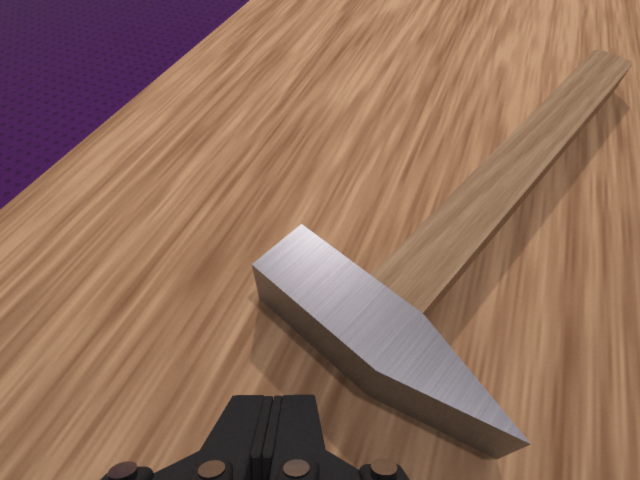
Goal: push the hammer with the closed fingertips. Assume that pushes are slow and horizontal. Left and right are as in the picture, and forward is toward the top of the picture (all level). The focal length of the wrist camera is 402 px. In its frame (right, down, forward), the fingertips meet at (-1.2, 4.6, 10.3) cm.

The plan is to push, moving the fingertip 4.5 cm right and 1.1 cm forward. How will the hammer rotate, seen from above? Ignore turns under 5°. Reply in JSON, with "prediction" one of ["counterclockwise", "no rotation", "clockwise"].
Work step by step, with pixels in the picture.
The push goes from (273, 420) to (439, 377).
In the picture, it goes mostly right.
The center of mass is at (387, 296). Projected to the push's height, it's at (385, 302).
The push's line passes below the center of mass.
Pushing right, below the center of mass, turns it counterclockwise.
Answer: {"prediction": "counterclockwise"}
